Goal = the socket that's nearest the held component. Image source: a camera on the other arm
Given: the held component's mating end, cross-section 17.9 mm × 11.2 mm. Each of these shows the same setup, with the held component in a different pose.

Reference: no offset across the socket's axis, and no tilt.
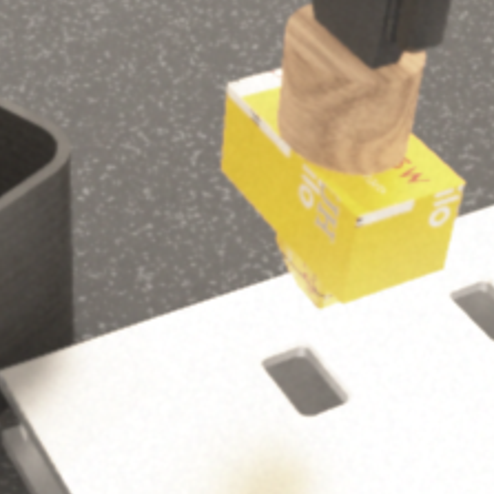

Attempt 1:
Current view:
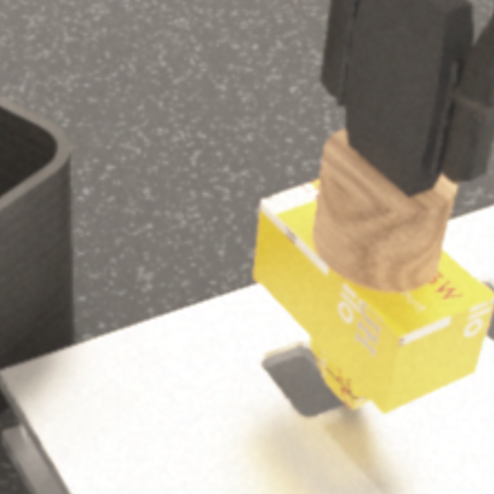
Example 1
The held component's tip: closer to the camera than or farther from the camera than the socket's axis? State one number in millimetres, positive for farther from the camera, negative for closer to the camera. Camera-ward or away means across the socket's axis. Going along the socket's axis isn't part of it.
-3.9
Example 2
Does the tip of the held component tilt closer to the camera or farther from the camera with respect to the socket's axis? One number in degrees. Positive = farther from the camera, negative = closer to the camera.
0.0
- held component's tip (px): (349, 390)
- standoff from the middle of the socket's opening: 2.4 mm

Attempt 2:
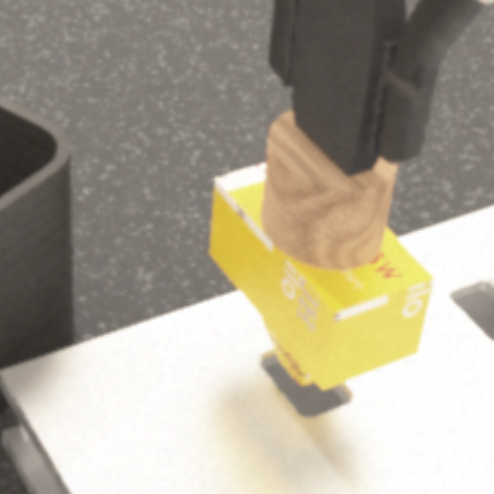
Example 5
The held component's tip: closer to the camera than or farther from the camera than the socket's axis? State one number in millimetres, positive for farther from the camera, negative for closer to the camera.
1.5
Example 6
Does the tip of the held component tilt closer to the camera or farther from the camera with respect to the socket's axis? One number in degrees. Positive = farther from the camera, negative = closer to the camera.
0.2
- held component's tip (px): (300, 368)
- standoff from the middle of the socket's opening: 0.9 mm

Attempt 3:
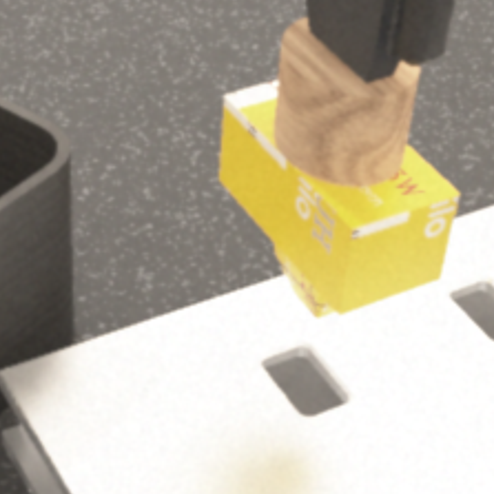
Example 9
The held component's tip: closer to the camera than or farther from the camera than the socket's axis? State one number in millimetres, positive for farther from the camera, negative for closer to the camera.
0.1
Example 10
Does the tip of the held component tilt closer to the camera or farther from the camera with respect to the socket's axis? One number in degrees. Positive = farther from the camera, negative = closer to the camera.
0.3
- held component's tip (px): (316, 301)
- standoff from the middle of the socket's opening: 20.6 mm

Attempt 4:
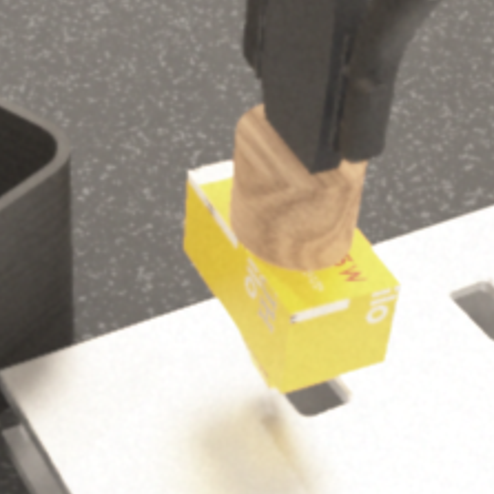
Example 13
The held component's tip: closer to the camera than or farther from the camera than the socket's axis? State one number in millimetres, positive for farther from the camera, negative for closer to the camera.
-4.7
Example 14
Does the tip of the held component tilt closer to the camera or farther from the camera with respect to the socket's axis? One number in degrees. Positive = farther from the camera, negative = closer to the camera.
0.2
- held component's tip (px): (272, 371)
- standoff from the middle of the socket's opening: 5.2 mm

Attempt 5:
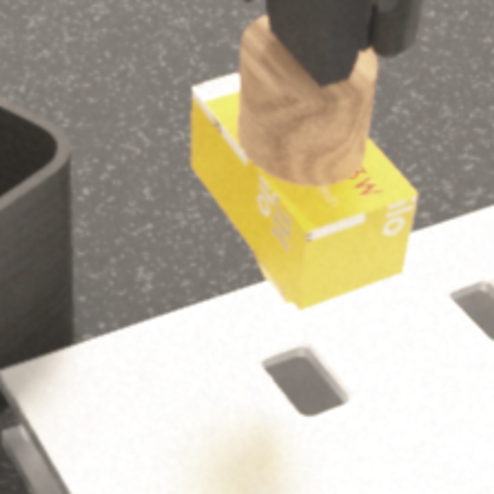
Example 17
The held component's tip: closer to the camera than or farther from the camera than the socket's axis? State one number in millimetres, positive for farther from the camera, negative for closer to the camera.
4.1
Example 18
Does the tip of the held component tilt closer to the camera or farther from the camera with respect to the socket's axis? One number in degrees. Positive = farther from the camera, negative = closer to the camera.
5.0
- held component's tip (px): (287, 286)
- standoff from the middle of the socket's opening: 20.0 mm

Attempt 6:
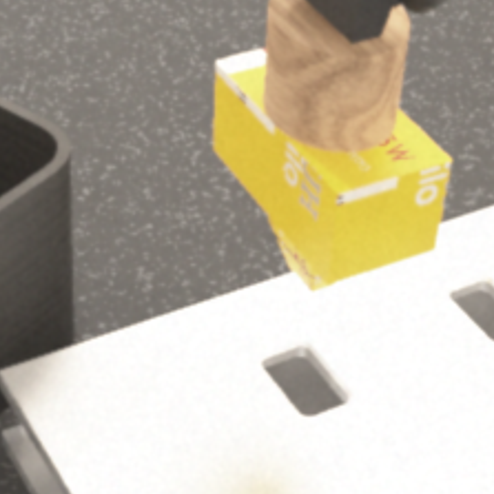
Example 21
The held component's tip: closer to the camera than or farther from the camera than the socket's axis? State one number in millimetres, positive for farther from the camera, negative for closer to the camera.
-1.1
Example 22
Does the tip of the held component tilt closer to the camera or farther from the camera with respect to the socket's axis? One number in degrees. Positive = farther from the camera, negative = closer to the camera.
0.5
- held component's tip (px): (312, 274)
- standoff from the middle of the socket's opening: 28.2 mm
